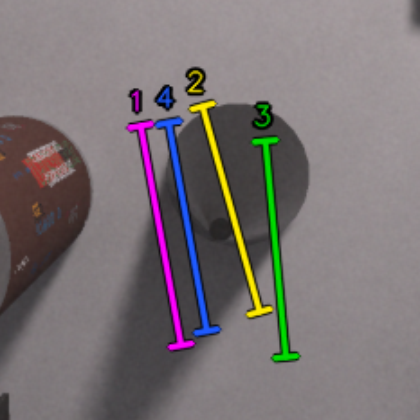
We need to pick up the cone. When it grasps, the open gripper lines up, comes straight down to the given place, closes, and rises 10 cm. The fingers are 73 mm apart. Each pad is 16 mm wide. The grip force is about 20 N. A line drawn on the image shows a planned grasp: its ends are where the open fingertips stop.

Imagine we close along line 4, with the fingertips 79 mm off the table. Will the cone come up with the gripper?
No.
